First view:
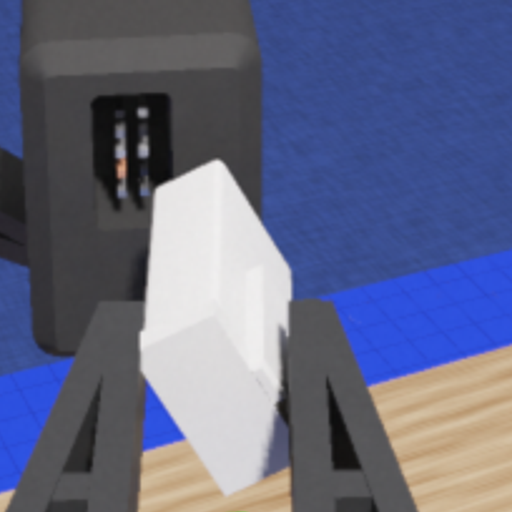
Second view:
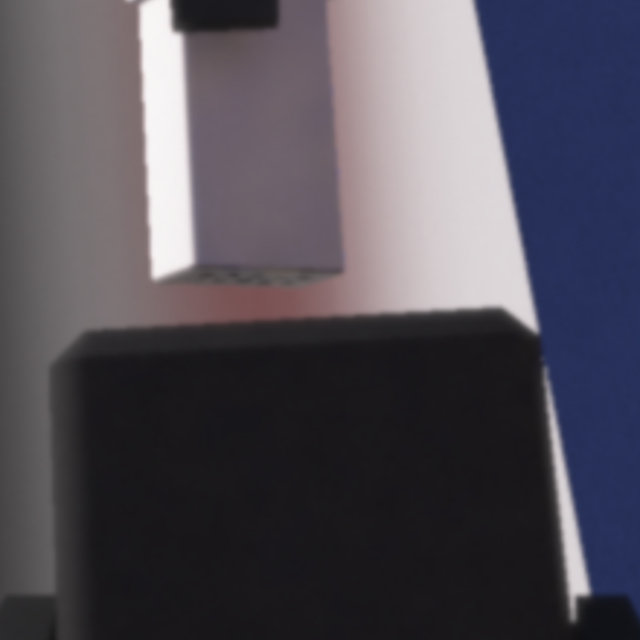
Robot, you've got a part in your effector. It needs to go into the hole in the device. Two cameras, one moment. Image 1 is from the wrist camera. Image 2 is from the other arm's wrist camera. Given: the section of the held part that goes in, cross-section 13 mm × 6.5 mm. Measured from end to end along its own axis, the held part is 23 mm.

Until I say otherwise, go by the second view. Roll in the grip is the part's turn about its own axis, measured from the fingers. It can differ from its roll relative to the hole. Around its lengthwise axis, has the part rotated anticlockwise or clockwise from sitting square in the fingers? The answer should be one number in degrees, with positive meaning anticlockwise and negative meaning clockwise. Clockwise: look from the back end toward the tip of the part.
28
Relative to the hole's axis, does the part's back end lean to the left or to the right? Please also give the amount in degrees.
0°
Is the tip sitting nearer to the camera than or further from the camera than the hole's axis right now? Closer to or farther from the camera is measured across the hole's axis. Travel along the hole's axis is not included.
further
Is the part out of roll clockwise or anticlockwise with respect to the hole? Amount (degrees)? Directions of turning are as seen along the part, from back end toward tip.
anticlockwise, 28°
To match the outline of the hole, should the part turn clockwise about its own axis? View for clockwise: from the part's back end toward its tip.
yes
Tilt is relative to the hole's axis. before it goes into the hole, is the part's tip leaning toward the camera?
no
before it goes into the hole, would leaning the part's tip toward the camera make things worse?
no
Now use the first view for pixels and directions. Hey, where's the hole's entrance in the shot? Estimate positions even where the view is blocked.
(132, 162)
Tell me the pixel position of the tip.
(223, 231)
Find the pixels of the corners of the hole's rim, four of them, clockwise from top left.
(90, 95), (171, 91), (174, 226), (95, 231)
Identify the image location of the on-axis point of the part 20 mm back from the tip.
(220, 378)
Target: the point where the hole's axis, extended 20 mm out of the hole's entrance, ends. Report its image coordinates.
(142, 295)
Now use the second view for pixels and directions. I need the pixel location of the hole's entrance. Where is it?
(213, 348)
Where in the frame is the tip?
(250, 278)
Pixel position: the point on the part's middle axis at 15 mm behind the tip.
(238, 79)
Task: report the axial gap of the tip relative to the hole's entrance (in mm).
6.6 mm
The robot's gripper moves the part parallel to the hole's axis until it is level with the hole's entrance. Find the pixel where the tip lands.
(255, 368)
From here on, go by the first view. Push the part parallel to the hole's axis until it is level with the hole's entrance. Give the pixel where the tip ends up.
(217, 190)
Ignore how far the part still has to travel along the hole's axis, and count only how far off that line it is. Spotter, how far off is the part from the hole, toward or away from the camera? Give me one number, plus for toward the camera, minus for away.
-3.8 mm
